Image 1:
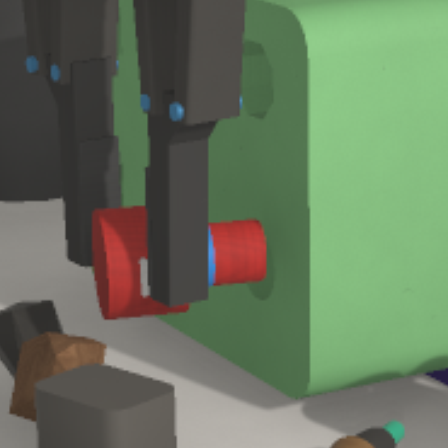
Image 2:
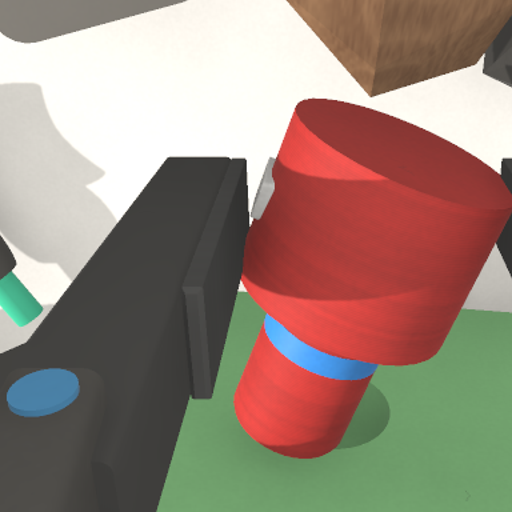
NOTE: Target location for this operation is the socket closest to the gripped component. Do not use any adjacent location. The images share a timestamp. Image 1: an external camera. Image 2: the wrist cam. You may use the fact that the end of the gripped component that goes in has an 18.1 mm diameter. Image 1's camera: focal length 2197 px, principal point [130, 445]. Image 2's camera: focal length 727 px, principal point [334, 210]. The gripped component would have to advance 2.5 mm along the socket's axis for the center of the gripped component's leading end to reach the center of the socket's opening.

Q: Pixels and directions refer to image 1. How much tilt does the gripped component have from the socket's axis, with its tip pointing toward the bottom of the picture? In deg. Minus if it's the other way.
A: 4

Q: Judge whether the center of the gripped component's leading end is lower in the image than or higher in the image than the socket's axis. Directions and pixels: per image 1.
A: Higher

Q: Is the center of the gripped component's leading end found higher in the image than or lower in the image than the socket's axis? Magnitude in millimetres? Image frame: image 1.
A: Higher, 4.3 mm

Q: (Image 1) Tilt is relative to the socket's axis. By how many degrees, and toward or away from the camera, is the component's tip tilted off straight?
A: 16 degrees, toward the camera.

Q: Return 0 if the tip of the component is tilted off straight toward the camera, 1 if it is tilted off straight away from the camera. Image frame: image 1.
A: 0

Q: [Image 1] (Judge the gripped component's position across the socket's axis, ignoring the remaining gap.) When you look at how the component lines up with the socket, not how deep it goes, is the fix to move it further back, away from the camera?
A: Yes

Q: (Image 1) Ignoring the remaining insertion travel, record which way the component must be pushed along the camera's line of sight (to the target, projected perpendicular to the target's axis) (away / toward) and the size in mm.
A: Away, 8.4 mm
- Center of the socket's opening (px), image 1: [257, 265]
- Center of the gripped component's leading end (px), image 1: [260, 249]
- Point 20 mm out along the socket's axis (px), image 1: [196, 276]
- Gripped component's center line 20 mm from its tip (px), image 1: [192, 256]
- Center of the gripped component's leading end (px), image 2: [287, 417]
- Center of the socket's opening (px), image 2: [328, 405]
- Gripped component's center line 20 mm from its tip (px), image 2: [333, 313]
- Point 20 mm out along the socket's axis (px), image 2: [339, 301]
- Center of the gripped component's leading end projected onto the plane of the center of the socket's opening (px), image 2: [286, 430]
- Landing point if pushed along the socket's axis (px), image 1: [268, 248]

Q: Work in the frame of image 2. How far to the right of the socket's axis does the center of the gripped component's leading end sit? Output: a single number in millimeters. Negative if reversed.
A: -6.4

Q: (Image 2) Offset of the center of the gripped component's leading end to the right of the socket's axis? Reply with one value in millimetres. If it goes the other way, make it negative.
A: -6.4
